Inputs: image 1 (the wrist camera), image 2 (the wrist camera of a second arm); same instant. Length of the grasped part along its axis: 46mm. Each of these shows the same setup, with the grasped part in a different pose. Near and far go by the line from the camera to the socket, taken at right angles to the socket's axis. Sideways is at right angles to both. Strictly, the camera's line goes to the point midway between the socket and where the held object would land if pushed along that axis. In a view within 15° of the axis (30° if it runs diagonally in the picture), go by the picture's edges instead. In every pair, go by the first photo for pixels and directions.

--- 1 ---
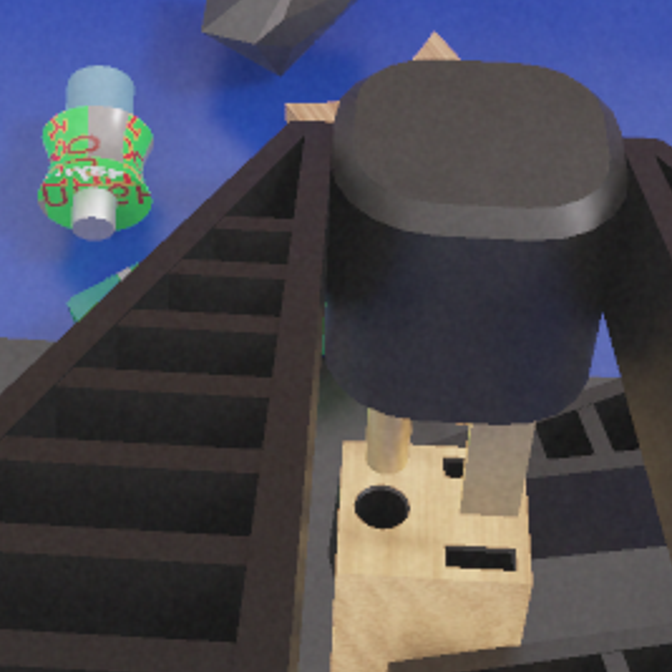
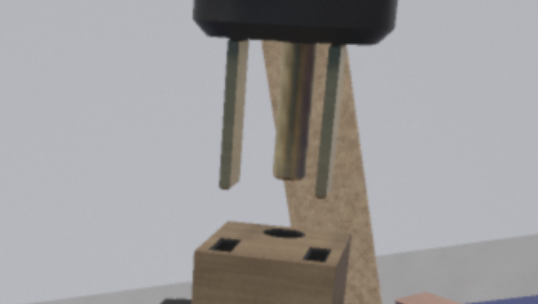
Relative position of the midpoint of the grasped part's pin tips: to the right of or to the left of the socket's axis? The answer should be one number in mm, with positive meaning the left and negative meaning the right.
0.0
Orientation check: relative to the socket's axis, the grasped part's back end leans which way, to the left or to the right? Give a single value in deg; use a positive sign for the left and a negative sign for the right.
0
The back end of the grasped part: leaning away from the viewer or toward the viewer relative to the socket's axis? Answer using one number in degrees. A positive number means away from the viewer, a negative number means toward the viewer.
0
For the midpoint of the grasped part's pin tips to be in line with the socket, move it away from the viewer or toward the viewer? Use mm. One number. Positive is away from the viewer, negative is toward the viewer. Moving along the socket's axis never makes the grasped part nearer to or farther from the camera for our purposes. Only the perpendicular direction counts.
0.0
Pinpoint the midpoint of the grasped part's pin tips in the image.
(439, 463)
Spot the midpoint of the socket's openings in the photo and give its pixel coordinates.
(433, 509)

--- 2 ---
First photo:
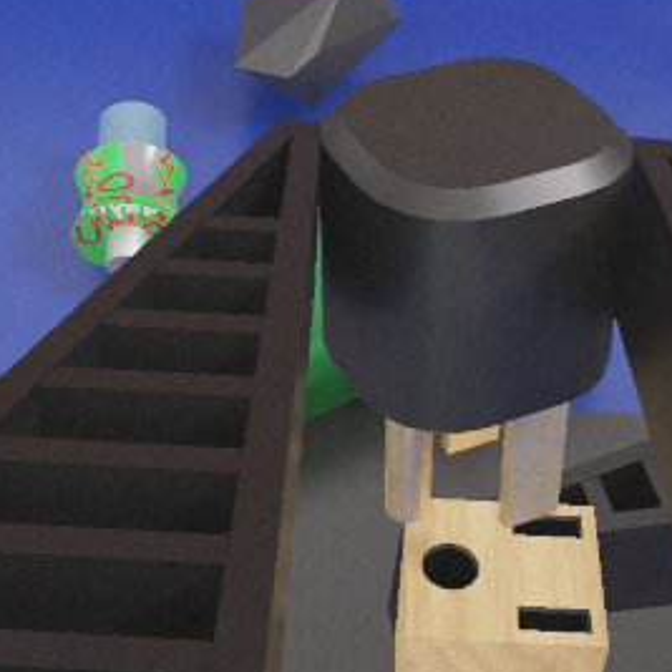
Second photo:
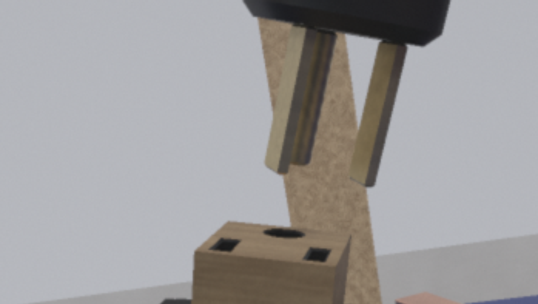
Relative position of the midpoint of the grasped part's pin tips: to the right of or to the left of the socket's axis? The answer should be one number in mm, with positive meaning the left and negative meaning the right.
6.2
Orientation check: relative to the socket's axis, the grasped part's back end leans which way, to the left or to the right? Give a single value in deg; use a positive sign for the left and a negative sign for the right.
3
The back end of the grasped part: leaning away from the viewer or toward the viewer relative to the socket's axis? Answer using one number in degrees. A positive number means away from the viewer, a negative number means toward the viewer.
6
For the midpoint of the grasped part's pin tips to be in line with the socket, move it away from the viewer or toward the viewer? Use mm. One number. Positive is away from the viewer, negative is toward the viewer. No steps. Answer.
-1.6
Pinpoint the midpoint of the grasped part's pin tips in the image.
(456, 494)
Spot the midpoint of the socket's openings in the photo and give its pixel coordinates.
(503, 568)

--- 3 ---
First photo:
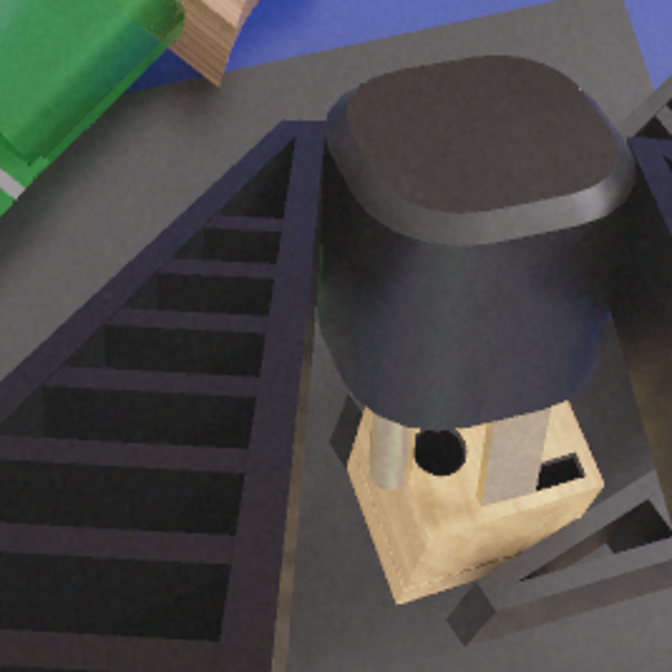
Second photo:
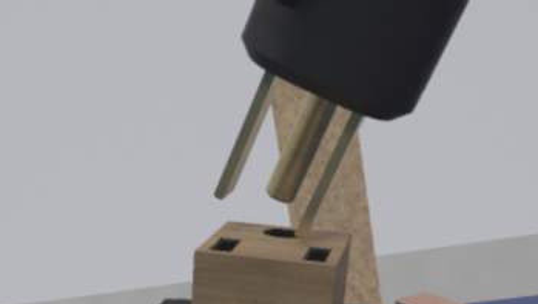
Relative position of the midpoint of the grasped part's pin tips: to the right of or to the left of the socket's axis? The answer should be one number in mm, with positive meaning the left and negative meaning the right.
3.4
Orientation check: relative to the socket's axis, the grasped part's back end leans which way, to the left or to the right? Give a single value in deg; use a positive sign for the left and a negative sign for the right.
12
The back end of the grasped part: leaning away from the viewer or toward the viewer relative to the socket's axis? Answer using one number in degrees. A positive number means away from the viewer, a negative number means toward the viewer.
17
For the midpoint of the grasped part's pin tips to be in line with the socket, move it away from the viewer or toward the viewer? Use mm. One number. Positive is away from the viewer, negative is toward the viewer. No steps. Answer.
7.1
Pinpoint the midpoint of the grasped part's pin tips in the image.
(439, 463)
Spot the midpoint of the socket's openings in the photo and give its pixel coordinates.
(487, 435)

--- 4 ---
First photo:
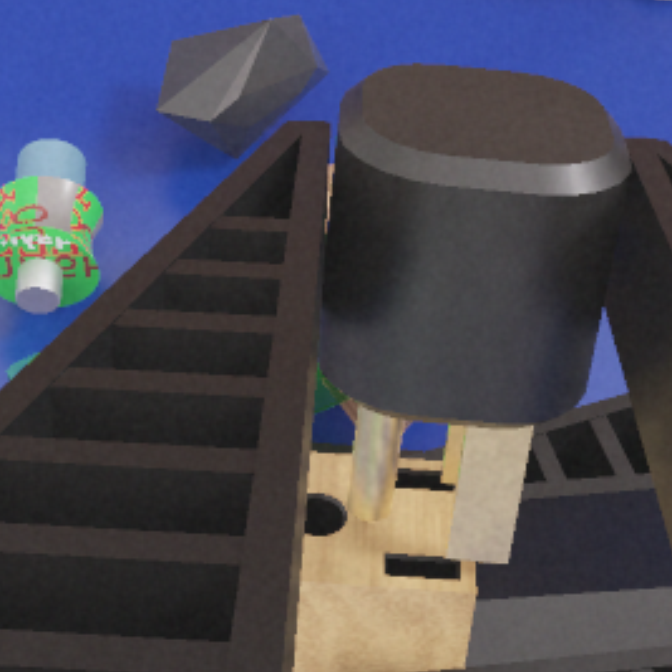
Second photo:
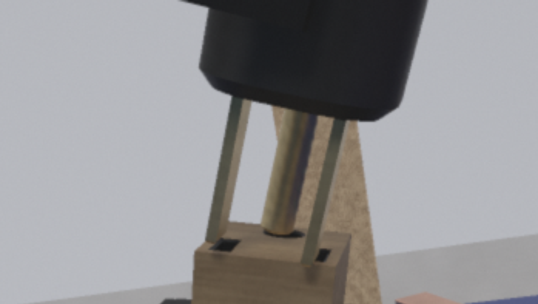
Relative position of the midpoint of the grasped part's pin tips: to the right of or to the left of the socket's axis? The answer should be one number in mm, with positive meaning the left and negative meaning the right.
-5.3
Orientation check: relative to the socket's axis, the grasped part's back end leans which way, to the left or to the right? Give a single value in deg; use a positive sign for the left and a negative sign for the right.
-1
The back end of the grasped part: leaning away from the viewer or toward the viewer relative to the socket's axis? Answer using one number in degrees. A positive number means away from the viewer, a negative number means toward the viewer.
8
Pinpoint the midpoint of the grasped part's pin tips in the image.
(424, 515)
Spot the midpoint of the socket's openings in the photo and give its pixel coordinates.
(372, 518)

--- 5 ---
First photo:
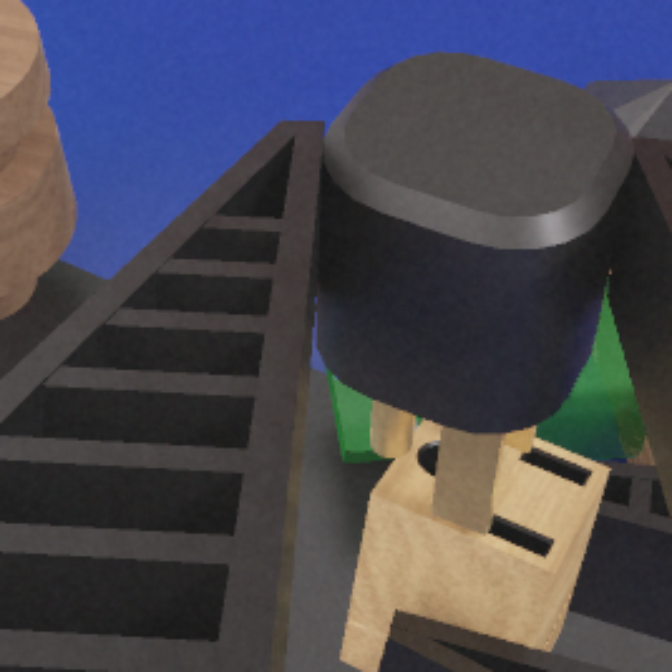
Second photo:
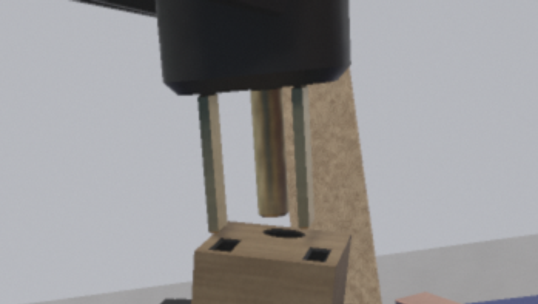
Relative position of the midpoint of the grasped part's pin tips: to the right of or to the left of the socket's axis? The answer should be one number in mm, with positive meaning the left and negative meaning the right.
6.1
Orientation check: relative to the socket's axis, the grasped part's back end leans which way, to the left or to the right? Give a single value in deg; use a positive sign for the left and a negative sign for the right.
3
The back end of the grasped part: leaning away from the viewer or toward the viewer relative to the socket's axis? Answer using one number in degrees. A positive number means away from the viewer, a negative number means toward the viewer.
-8
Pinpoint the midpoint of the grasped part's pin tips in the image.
(439, 463)
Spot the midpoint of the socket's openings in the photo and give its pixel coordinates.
(493, 480)
